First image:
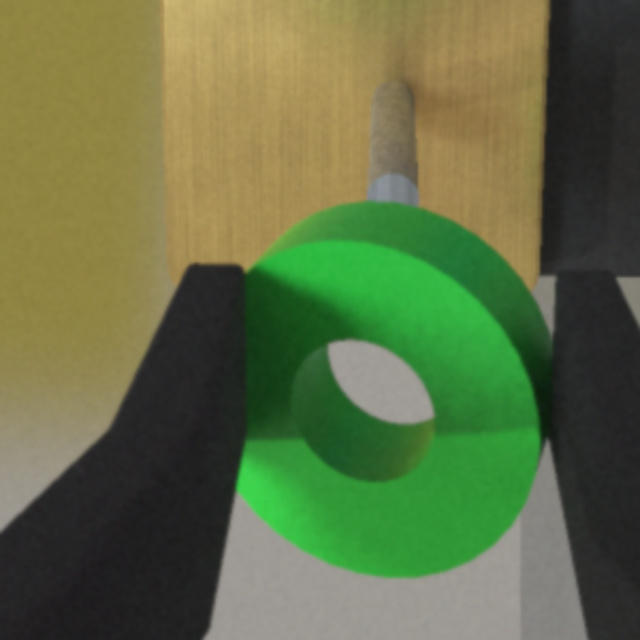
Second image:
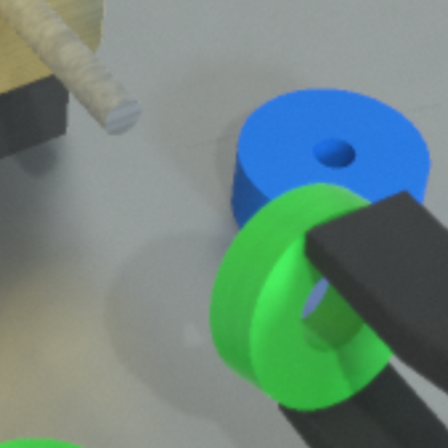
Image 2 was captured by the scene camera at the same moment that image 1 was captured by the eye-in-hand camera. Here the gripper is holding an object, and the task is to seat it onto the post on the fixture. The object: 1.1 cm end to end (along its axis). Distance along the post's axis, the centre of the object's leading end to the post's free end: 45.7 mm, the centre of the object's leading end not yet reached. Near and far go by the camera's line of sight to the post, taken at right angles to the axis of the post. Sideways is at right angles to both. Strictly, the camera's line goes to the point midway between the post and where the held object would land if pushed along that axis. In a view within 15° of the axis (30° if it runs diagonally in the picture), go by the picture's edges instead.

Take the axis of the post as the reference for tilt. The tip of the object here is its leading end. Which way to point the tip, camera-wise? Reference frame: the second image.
Toward the camera.
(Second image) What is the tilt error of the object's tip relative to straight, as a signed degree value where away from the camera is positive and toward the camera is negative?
+13°
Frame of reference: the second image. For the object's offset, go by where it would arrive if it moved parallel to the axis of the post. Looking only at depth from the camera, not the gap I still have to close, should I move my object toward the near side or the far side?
Toward the near side.
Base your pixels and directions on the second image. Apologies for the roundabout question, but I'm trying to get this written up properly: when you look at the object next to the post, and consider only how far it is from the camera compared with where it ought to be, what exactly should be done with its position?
Move it closer to the camera
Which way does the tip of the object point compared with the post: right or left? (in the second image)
Left
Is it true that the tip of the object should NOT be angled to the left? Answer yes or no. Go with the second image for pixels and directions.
yes
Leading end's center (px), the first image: [393, 358]
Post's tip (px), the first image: [393, 198]
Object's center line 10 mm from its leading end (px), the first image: [363, 408]
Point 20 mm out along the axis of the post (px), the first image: [392, 266]
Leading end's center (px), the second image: [294, 283]
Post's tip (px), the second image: [123, 118]
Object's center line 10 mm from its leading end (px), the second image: [334, 308]
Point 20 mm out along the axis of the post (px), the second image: [189, 191]
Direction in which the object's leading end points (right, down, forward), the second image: [-0.61, -0.41, 0.67]
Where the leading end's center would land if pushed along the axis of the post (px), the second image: [138, 112]
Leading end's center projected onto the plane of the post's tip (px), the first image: [394, 177]
